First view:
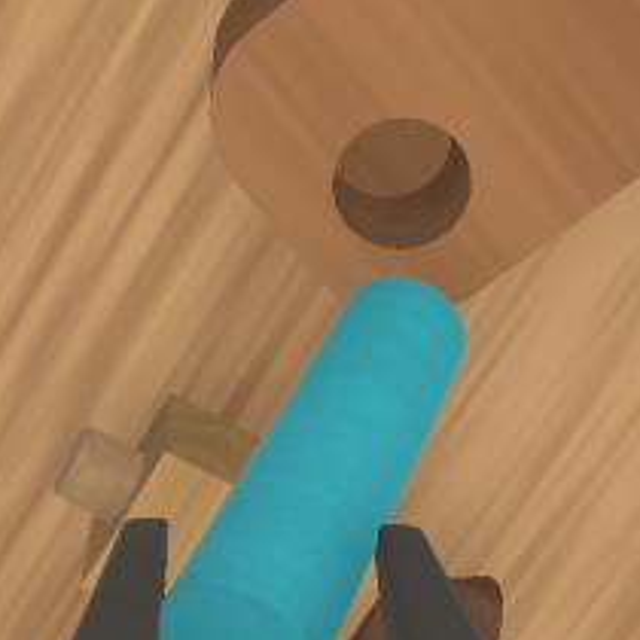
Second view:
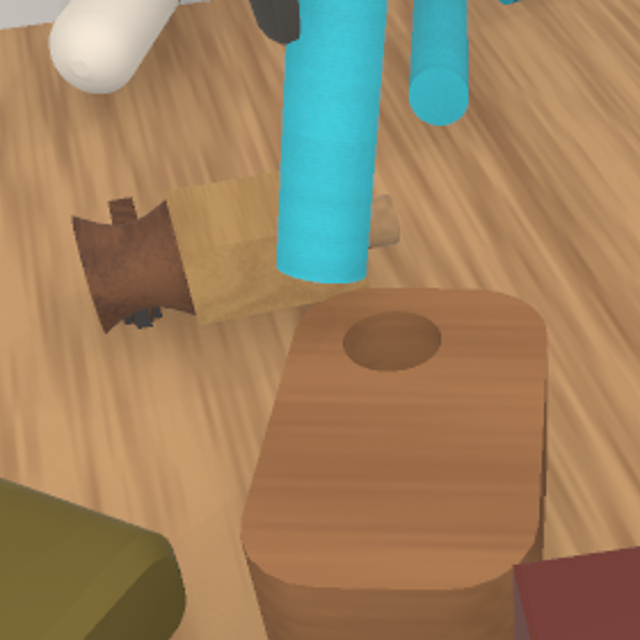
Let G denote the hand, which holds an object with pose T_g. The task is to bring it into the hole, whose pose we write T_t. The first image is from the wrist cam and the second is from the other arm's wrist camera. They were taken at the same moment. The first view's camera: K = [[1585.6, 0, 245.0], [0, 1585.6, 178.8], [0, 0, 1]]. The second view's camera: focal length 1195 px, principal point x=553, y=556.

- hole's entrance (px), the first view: x=402, y=184
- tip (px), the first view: x=402, y=333
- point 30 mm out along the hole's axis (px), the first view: x=434, y=294
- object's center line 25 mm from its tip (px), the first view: x=333, y=462
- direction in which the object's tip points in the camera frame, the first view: [0.34, -0.40, 0.85]
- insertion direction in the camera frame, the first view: [0.00, -0.32, 0.95]
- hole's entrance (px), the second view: x=392, y=340
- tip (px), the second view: x=321, y=269
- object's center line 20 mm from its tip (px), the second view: x=329, y=134
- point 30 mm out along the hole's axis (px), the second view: x=371, y=157
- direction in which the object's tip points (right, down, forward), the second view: [-0.15, 0.87, 0.47]
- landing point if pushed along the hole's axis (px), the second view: x=327, y=303
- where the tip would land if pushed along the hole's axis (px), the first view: x=397, y=310
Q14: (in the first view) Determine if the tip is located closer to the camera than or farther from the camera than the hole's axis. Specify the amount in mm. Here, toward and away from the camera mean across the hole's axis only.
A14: 14.1 mm farther
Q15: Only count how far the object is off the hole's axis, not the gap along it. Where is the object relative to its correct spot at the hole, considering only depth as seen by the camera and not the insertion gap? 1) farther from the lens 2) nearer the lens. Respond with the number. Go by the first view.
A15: 1
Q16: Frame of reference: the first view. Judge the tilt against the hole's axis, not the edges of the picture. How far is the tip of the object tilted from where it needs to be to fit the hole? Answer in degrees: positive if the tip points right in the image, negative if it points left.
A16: +21°
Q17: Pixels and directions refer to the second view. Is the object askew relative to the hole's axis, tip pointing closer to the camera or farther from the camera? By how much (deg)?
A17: 17° closer
